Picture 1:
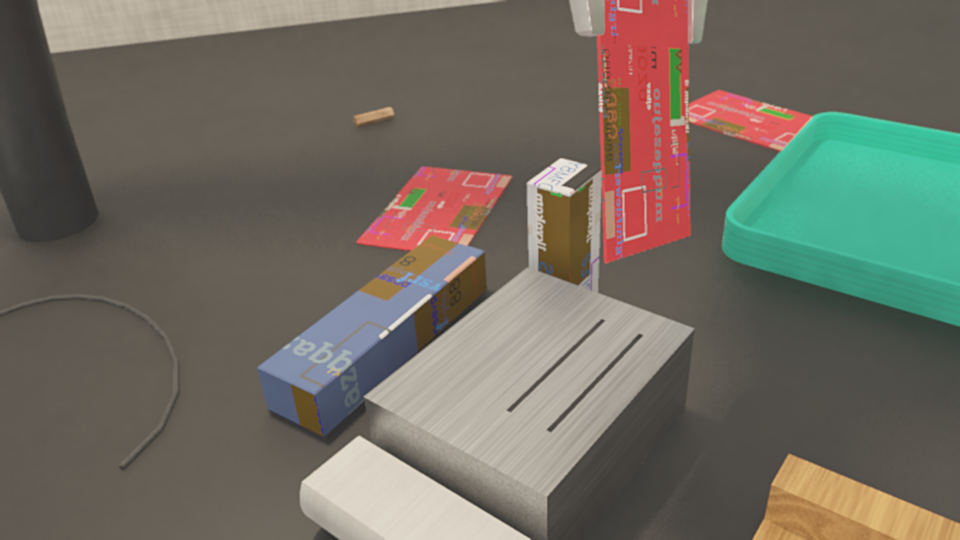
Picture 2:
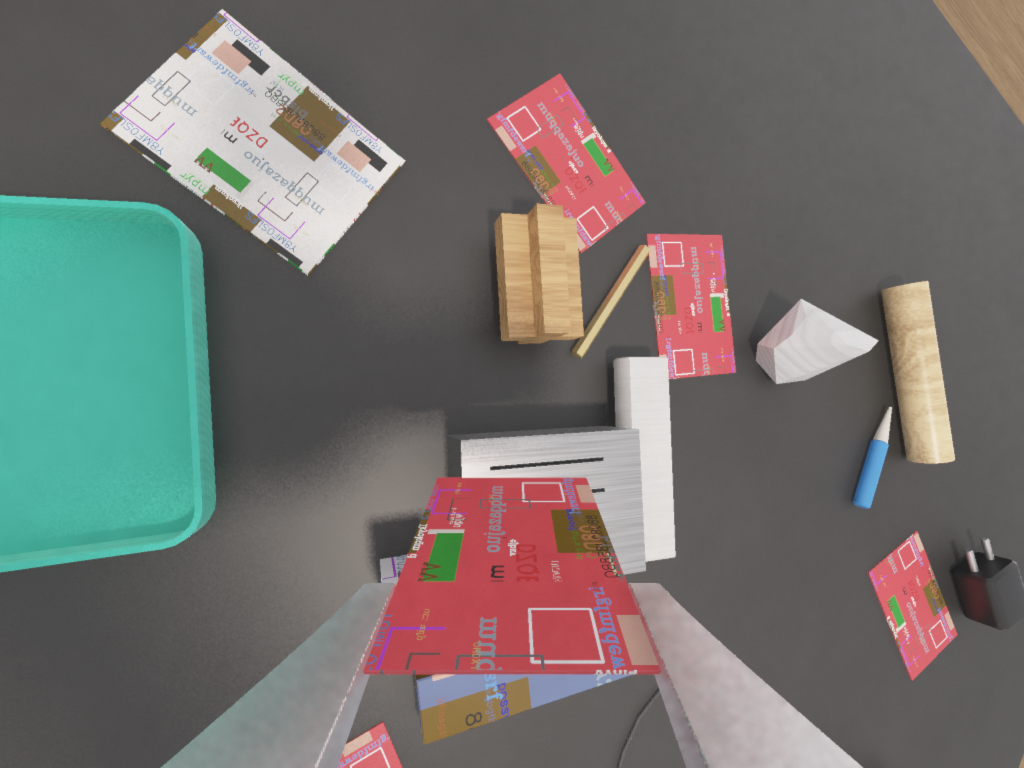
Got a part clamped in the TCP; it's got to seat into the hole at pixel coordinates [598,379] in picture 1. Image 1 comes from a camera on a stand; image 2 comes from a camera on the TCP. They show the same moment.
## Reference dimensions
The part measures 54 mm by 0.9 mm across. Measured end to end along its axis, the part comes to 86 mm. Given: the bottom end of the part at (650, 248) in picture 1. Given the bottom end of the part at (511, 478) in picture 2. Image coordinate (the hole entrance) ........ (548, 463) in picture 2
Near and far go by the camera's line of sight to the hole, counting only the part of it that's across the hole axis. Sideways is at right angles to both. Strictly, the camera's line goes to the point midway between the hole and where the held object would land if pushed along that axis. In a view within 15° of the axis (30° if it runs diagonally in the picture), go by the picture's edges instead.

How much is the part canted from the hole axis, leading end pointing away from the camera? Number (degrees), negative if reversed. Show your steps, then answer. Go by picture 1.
If it were straight, the part would be seen about 58° from end-on
It's seen about 81° from end-on
Its rear end leans 81 - 58 = 23° away from the camera, so its leading end points towards the camera
Answer: -23
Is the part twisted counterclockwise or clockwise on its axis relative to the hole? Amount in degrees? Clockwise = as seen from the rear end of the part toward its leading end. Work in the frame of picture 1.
0°
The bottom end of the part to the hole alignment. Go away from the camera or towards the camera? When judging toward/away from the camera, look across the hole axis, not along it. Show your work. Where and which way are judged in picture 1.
Picture 1: leading end at (650, 248), hole at (598, 379)
Picture 2: leading end at (511, 478), hole at (548, 463)
Let g be the gap along the axis, d the offset away from picture 1's camera, and s the offset to the right in picture 1
s ≈ 13.7 mm
In picture 1 it looks 40.9 mm out along the axis: 0.76 g + 0.65 d - 0.02 s = 40.9
In picture 2 it looks -11.3 mm out along the axis: 0.39 g - 0.61 d - 0.69 s = -11.3
Solving: g = 33.4 mm, d = 24.4 mm
Answer: Towards
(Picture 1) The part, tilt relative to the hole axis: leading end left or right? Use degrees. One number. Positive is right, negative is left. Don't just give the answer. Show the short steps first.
Leading end at (650, 248)
50 mm back along its center line: (647, 82)
If it were straight, that would be at (662, 93)
The difference has a component of 14.1 px left
At about 3.58 px/mm, that's 14.1 / 3.58 = 3.9 mm
Its rear end leans asin(3.9 / 50) = 4° that way, so its leading end points right
Answer: +4
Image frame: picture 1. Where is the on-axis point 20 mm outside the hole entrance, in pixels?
(600, 327)
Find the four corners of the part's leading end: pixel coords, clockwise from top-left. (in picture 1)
(606, 262), (686, 236), (688, 236), (609, 262)
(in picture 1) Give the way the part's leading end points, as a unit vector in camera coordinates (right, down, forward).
[0.06, 0.98, 0.18]
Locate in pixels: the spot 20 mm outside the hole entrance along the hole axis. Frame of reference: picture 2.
(567, 469)
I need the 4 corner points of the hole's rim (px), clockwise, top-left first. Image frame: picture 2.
(491, 466), (602, 457), (602, 461), (491, 470)
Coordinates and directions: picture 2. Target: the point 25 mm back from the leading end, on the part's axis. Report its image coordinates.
(511, 511)
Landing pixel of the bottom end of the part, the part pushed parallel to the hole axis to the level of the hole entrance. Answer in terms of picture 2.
(488, 466)
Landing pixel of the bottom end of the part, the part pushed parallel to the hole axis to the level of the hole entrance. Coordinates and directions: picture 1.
(644, 334)
